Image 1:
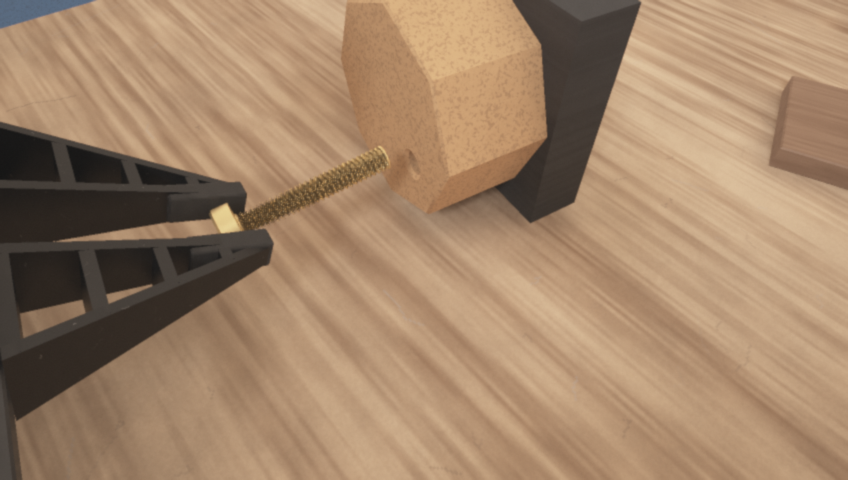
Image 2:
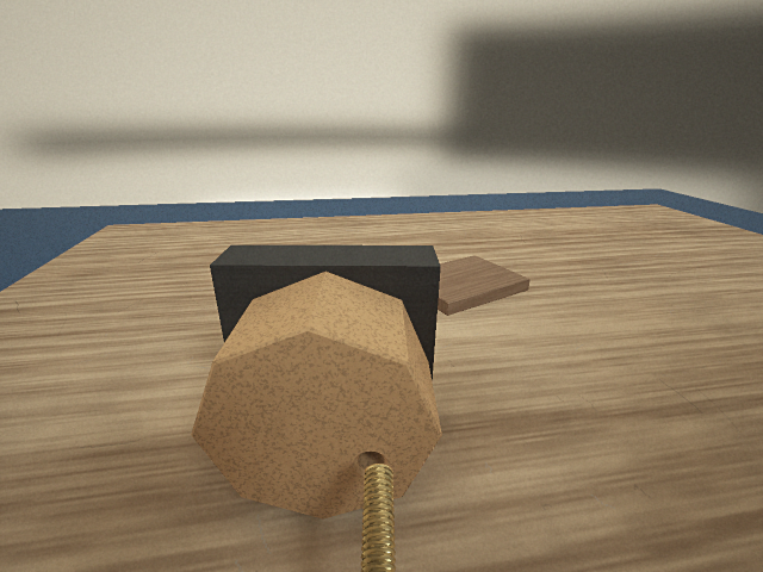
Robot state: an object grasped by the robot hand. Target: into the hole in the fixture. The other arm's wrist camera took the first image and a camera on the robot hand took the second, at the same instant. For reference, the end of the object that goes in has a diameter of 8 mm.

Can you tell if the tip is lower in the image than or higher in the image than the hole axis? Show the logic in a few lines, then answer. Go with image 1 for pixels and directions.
Tip at [384, 156], hole at [411, 164]
Gap along the axis ≈ 11.1 mm
Pushed straight in, it lands at [415, 145]
Its miss has a component of 16.6 px toward the top of the picture
Scale that way ≈ 3.1 px/mm
Offset = 16.6 / 3.1 = 5.4 mm
Answer: Higher

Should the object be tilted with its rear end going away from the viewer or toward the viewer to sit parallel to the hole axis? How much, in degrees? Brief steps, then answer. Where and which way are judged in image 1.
If it were straight, the object would be seen about 70° from end-on
It's seen about 75° from end-on
Its rear end leans 75 - 70 = 5° away from the viewer, so its tip points toward the viewer
Answer: Toward, 5 degrees

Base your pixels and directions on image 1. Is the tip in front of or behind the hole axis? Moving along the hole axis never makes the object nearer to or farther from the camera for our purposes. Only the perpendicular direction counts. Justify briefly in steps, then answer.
Image 1: tip at [384, 156], hole at [411, 164]
Image 2: tip at [378, 471], hole at [370, 464]
Let g be the gap along the axis, d the offset away from image 1's camera, and s the offset downward in image 1
s ≈ -5.3 mm
In image 1 it looks 7.0 mm out along the axis: 0.93 g + 0.37 d + 0.01 s = 7.0
In image 2 it looks 2.2 mm across the axis (right is positive): -0.69 d + 0.72 s = 2.2
Solving: g = 11.1 mm, d = -8.7 mm
Answer: In front

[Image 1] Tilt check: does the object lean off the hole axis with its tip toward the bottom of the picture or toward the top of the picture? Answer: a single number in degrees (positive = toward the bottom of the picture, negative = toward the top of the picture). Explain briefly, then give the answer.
Tip at [384, 156]
50 mm back along its center line: [234, 229]
If it were straight, that would be at [227, 215]
The difference has a component of 14.7 px toward the bottom of the picture
At about 3.57 px/mm, that's 14.7 / 3.57 = 4.1 mm
Its rear end leans asin(4.1 / 50) = 5° that way, so its tip points toward the top of the picture
Answer: -5
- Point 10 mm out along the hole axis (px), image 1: [385, 174]
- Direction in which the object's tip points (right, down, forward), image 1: [0.85, -0.46, 0.24]
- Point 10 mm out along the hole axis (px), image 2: [370, 493]
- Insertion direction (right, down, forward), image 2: [0.00, -0.42, 0.91]
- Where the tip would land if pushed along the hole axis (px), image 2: [378, 440]
